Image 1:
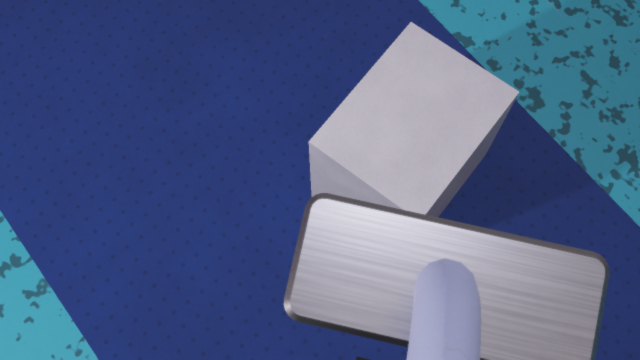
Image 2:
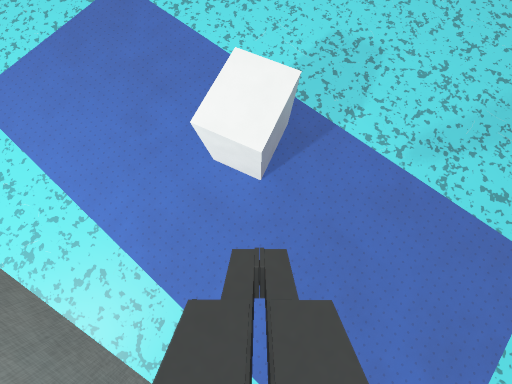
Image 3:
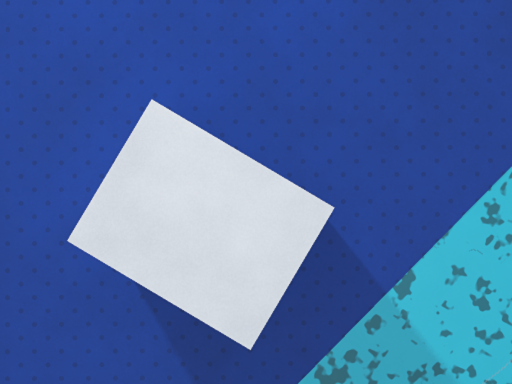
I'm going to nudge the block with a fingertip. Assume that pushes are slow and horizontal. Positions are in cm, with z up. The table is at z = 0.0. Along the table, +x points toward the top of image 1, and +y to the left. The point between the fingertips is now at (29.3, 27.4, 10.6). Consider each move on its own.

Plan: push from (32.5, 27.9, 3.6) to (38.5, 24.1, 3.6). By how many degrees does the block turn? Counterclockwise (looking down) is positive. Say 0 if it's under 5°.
18

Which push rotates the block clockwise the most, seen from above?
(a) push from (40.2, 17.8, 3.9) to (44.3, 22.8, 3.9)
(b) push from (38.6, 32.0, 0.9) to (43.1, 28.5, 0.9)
(b)

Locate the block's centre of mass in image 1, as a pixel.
(406, 148)

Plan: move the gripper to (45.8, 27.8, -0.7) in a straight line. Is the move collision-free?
No.
